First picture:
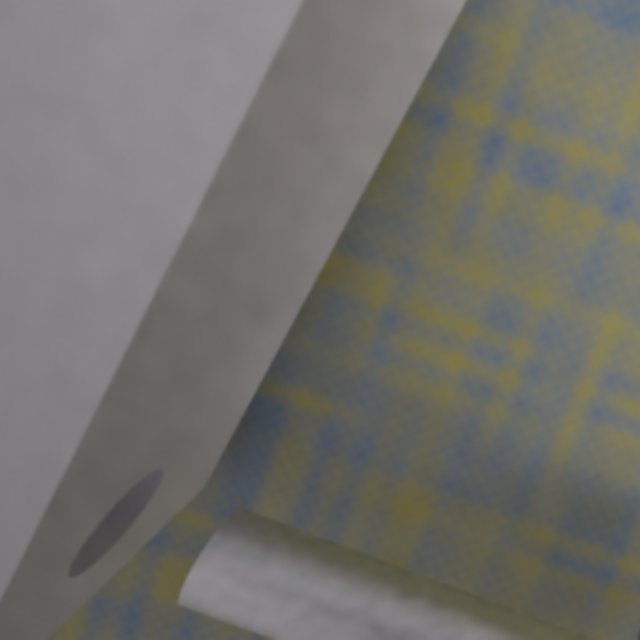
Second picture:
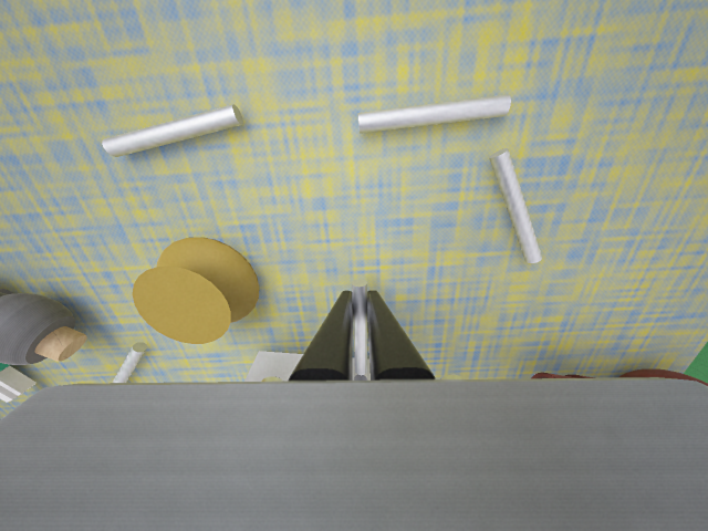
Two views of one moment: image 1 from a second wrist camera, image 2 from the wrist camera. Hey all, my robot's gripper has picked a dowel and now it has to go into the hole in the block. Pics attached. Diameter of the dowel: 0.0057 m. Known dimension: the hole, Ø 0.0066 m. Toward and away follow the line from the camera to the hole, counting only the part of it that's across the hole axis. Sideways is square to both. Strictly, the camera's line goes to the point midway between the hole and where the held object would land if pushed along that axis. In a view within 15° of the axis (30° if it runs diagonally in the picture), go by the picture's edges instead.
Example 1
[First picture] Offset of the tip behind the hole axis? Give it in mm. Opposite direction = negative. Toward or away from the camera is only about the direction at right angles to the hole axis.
0.0
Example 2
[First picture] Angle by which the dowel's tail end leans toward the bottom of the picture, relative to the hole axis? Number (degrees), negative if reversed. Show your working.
Tip at (212, 554)
10 mm back along its center line: (355, 606)
If it were straight, that would be at (347, 621)
The difference has a component of 15.9 px toward the top of the picture
At about 19.94 px/mm, that's 15.9 / 19.94 = 0.8 mm
Its tail end leans asin(0.8 / 10) = 5° that way, so its tip points toward the bottom of the picture
=> -5
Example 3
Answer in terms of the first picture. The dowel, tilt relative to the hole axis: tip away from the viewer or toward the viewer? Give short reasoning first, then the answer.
If it were straight, the dowel would be seen about 82° from end-on
It's seen about 77° from end-on
Its tail end leans 82 - 77 = 5° toward the viewer, so its tip points away from the viewer
=> Away
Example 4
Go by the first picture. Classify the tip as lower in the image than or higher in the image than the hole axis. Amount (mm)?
0.5 mm higher
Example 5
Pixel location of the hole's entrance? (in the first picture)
(119, 520)
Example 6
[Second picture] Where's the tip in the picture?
(361, 370)
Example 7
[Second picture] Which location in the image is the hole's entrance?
(360, 380)
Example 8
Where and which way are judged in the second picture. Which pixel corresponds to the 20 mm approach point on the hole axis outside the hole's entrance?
(365, 347)
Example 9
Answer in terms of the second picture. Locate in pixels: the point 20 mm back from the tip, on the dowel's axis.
(360, 335)
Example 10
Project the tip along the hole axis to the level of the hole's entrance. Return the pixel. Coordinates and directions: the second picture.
(359, 379)
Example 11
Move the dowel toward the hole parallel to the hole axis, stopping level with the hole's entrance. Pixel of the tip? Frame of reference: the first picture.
(126, 512)
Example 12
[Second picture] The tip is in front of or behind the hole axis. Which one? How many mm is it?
0.4 mm behind
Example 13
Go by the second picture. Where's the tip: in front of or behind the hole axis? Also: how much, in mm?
0.4 mm behind
